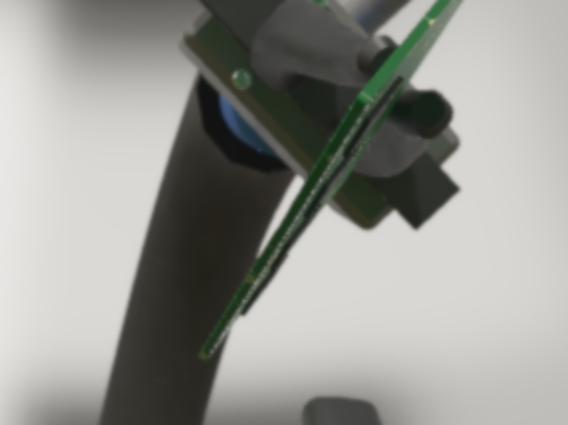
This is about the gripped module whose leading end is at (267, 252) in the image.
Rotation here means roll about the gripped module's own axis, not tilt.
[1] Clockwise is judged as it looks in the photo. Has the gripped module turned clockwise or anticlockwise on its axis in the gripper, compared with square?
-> Anticlockwise
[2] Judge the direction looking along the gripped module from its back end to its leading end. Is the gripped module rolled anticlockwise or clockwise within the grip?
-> Clockwise
